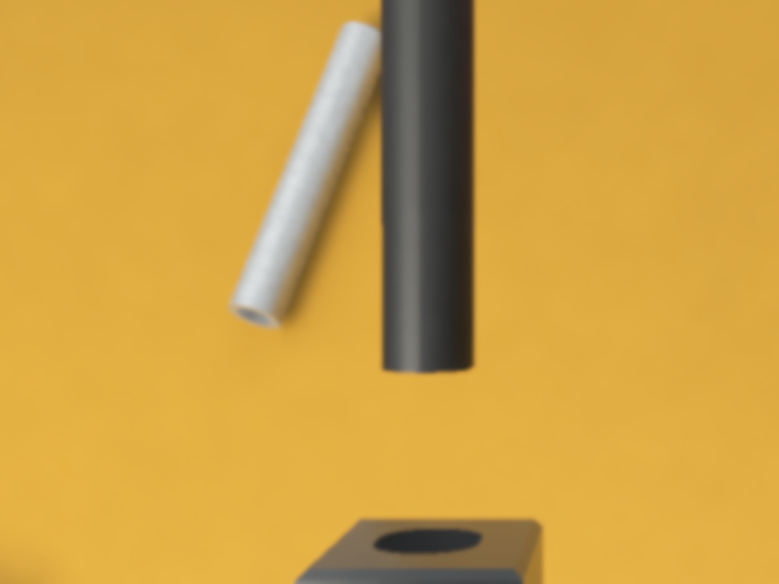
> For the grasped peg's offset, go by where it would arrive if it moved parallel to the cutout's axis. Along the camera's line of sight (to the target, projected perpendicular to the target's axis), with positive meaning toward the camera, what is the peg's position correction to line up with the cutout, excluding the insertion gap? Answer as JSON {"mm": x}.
{"mm": 2.0}

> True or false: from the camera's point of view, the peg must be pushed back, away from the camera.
False

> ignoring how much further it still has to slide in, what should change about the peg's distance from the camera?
make it closer
